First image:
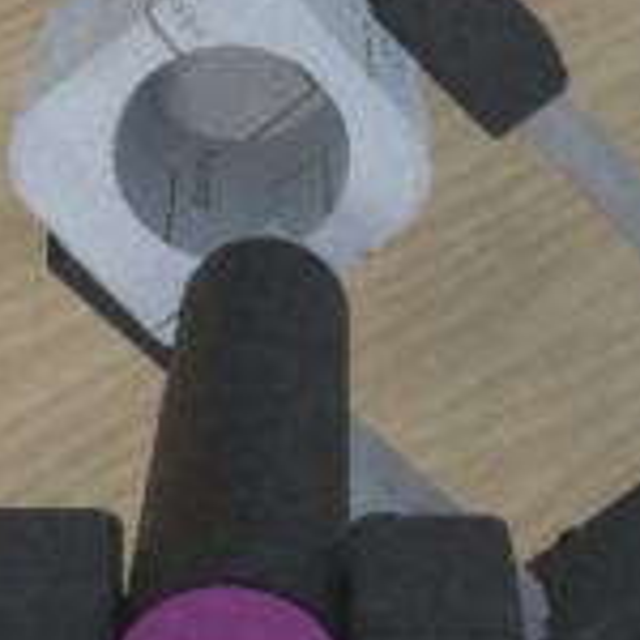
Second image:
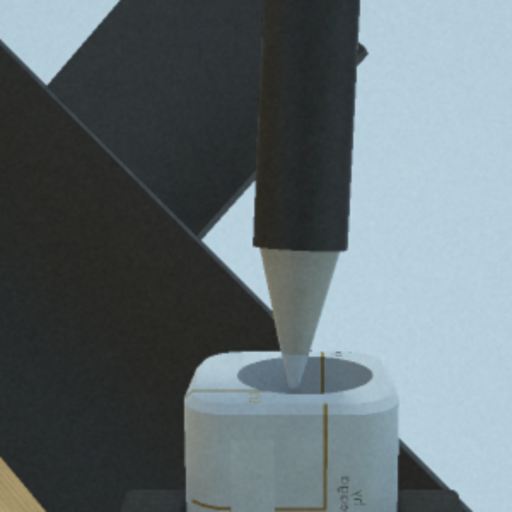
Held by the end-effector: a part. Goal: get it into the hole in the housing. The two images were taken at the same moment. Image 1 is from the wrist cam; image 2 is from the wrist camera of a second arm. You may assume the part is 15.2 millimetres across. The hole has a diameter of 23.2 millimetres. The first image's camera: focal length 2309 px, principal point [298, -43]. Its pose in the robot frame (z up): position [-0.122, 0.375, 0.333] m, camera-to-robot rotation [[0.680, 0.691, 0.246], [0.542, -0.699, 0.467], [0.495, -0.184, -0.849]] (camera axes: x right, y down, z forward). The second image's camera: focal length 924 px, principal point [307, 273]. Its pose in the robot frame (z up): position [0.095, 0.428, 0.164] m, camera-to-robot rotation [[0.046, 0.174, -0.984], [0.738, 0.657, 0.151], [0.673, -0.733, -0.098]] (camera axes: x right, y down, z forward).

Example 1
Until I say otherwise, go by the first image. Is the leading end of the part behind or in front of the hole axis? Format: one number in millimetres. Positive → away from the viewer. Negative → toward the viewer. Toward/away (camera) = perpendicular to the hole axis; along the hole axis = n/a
7.4
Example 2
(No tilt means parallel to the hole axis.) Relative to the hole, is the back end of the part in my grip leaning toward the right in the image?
No
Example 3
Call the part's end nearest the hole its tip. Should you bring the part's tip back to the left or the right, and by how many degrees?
The left, 1.6°
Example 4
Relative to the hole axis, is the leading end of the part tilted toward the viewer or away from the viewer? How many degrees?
away, 5.8 deg
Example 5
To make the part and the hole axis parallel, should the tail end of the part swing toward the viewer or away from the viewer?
away
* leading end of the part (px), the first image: [272, 227]
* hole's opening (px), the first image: [231, 155]
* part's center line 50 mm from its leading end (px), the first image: [251, 455]
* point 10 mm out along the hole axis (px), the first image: [228, 200]
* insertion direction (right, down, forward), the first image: [0.00, -0.34, 0.94]
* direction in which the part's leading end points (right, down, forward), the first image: [0.02, -0.24, 0.97]
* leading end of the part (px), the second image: [293, 387]
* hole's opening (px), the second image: [305, 374]
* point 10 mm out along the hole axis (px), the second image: [305, 316]
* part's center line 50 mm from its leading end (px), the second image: [308, 74]
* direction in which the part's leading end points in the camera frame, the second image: [-0.05, 1.00, 0.08]
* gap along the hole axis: 0.2 mm
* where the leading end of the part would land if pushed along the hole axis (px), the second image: [293, 388]
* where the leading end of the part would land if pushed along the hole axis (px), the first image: [272, 226]
